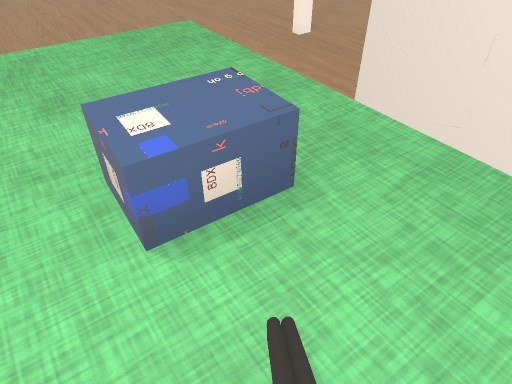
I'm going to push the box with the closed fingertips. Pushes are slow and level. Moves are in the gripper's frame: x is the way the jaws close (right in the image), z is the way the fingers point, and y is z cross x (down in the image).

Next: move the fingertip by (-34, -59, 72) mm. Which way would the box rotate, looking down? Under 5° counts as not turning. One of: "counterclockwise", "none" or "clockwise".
none

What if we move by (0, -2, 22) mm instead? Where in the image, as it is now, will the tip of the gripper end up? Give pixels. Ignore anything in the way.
(275, 305)

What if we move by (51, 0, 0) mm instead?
(429, 326)
